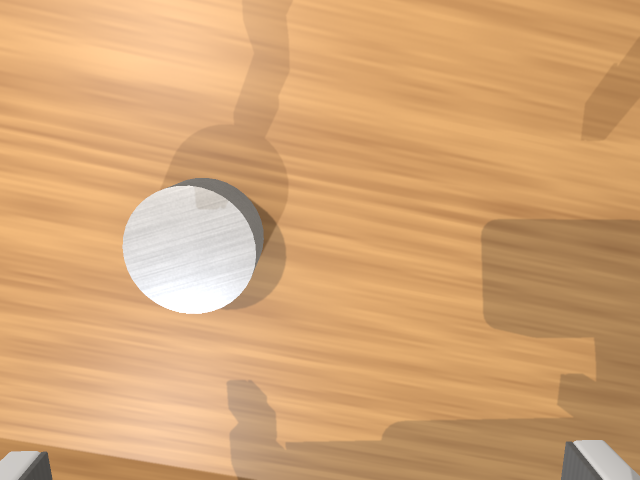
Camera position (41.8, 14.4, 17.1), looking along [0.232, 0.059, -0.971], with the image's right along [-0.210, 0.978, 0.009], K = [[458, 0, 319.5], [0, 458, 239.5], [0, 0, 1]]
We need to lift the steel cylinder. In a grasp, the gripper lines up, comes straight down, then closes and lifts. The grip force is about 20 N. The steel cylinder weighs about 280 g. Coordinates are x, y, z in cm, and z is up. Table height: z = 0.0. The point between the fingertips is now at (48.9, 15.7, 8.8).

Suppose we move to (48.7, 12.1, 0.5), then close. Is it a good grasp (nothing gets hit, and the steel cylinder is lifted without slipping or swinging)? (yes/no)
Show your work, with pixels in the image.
Open fingertips: (77, 297) and (361, 292)
Their height above the table: 0.5 cm
Way in: clear.
The fingers overlap it by 1.8 cm from their tips.
They only catch its edge, so the first finger pushes it aside.
Answer: no

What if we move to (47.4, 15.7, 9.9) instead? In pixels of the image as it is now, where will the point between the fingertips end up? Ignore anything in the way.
(323, 446)

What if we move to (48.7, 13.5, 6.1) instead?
(230, 377)

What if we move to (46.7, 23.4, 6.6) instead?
(616, 391)
